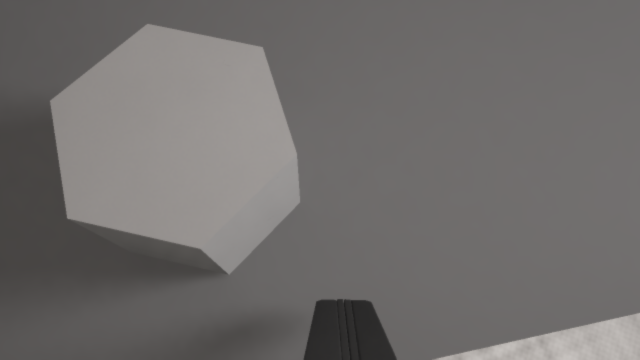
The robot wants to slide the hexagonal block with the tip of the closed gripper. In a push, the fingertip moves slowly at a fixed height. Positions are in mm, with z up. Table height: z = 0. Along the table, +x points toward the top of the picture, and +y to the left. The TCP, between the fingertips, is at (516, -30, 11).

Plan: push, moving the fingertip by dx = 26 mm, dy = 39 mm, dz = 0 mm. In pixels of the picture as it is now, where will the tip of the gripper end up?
(221, 221)

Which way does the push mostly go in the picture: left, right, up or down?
left

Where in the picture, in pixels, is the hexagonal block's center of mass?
(191, 158)

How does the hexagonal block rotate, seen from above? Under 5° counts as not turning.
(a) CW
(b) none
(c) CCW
a

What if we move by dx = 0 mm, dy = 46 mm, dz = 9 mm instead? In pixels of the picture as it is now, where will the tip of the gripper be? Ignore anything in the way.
(184, 302)

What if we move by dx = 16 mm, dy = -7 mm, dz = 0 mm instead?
(363, 252)

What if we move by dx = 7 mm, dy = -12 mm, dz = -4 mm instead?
(380, 283)
